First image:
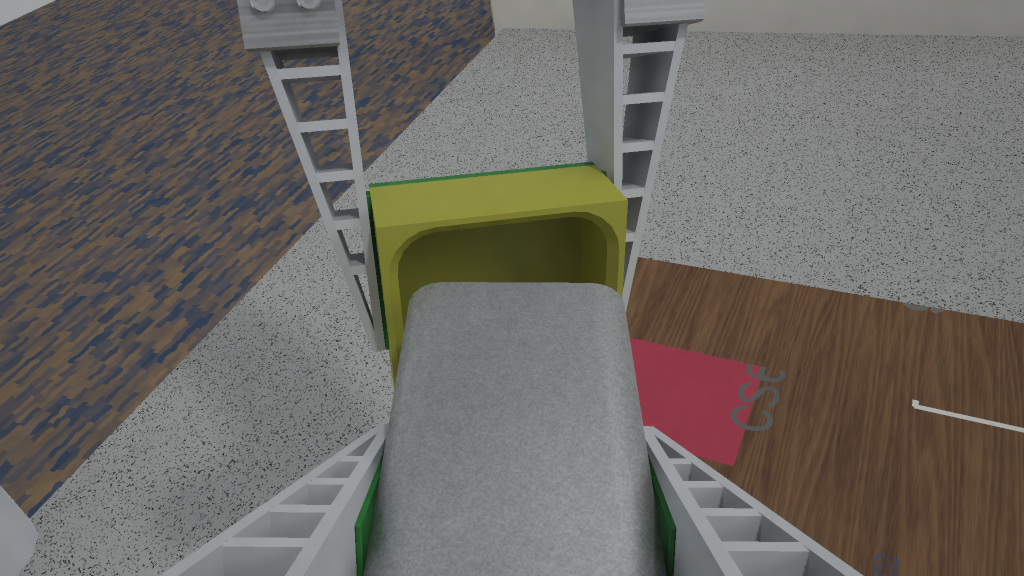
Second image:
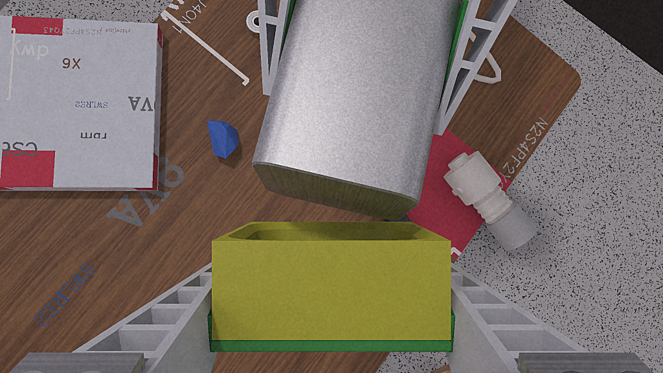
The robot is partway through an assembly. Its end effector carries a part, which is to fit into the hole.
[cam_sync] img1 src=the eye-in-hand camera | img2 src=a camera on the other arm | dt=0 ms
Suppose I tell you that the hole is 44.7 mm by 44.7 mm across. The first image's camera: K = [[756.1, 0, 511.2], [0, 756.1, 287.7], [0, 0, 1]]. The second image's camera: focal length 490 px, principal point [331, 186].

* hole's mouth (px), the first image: [508, 322]
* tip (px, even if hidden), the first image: [516, 358]
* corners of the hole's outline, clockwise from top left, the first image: [394, 241], [612, 216], [603, 390], [413, 420]
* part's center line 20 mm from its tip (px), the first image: [515, 435]
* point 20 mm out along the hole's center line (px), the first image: [531, 376]
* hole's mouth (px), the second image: [331, 229]
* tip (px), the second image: [333, 195]
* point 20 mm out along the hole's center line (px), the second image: [331, 154]
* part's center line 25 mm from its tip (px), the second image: [353, 110]
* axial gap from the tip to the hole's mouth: 8.9 mm
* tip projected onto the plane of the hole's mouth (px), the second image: [333, 228]
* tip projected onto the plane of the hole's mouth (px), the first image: [507, 335]
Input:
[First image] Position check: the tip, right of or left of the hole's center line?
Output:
left
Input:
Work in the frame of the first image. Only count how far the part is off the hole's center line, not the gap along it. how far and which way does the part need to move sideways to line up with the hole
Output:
1.4 mm right
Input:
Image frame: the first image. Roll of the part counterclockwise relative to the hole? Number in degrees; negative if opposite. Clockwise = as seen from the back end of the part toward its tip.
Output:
0
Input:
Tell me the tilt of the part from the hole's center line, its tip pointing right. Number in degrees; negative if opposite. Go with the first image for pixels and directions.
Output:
16
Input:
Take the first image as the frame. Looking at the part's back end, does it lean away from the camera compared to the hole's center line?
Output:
yes
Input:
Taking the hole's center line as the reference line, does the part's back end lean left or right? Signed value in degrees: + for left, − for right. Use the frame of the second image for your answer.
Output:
-13
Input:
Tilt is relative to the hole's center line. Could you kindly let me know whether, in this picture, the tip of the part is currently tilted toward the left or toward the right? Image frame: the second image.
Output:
The tip is tilted toward the left.
